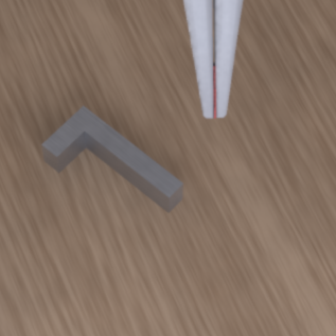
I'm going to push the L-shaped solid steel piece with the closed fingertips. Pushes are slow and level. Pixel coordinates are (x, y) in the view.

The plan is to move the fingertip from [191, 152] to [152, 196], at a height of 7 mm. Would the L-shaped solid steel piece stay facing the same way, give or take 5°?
No
